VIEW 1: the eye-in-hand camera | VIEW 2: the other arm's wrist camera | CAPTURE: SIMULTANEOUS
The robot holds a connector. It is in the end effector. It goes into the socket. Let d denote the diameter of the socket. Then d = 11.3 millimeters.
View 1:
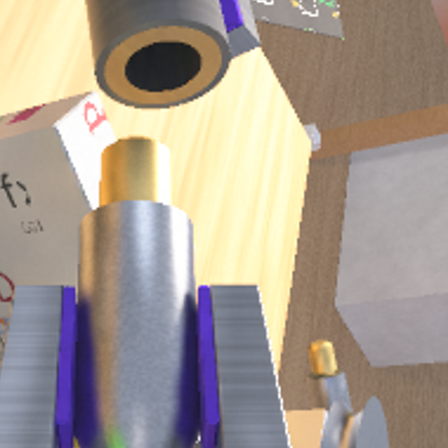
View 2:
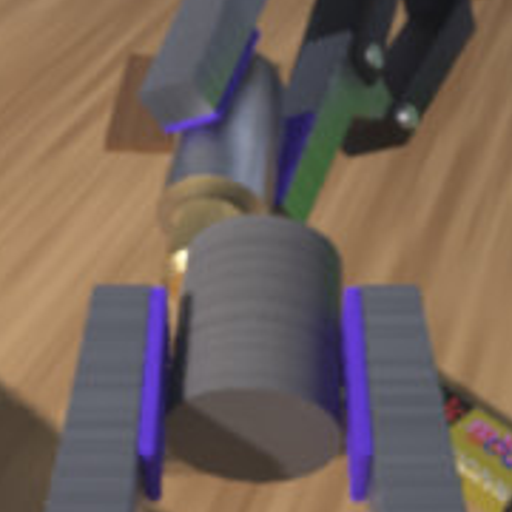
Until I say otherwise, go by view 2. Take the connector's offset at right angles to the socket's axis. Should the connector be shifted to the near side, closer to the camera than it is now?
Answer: Yes
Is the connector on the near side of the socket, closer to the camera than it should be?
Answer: No
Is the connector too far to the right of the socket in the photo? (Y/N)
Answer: N
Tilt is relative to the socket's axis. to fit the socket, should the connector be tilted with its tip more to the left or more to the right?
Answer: right
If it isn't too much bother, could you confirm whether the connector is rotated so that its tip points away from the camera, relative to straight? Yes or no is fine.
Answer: No
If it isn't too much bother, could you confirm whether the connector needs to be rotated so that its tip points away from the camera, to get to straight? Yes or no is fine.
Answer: Yes
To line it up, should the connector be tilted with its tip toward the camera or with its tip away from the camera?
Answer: Tilt it 6° with its tip away from the camera.
